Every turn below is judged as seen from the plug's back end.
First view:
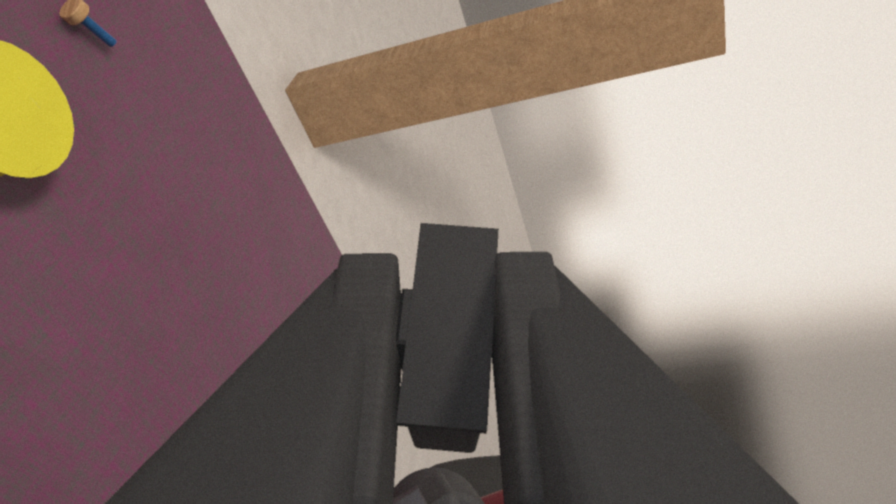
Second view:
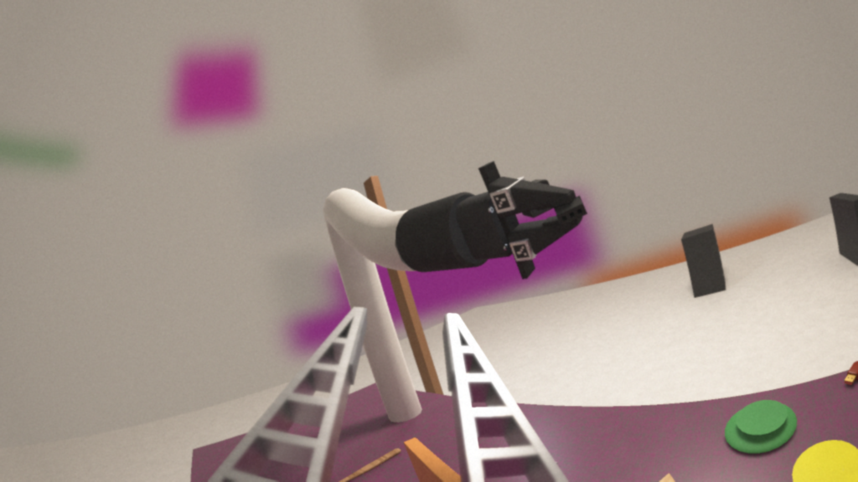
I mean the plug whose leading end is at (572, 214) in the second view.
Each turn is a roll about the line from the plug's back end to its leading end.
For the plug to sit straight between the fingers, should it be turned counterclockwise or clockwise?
counterclockwise
